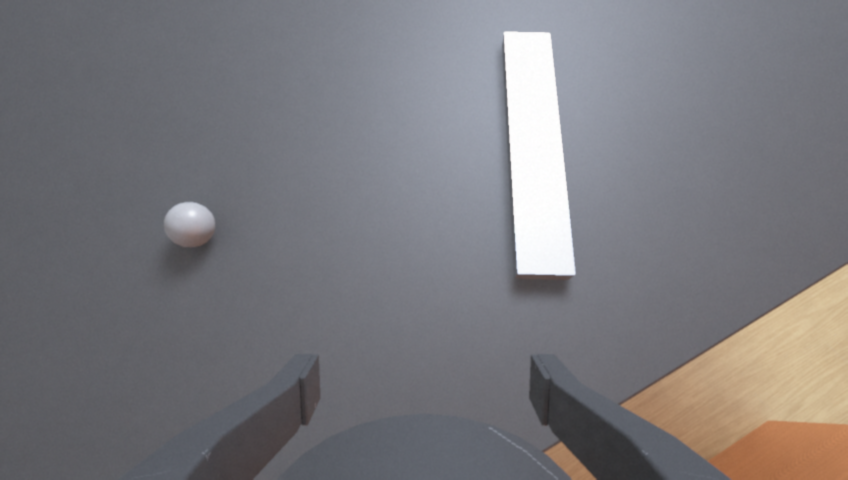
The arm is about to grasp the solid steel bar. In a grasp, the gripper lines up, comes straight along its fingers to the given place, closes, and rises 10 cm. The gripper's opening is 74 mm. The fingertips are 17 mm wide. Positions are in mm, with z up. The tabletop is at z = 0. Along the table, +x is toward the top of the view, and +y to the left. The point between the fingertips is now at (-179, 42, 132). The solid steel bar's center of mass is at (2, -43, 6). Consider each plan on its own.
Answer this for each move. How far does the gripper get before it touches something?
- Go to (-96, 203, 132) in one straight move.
All the way
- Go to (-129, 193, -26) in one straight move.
About 182 mm
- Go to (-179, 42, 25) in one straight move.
All the way
